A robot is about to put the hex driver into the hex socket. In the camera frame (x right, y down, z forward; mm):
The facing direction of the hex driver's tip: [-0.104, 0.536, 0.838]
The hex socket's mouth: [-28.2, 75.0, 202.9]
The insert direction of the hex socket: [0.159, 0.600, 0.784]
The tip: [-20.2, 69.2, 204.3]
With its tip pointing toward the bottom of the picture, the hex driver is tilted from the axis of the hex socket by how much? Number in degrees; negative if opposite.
-5
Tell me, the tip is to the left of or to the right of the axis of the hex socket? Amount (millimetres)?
Right, 8 mm
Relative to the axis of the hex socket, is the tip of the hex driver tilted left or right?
Left
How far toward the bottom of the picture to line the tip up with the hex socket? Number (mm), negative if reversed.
5
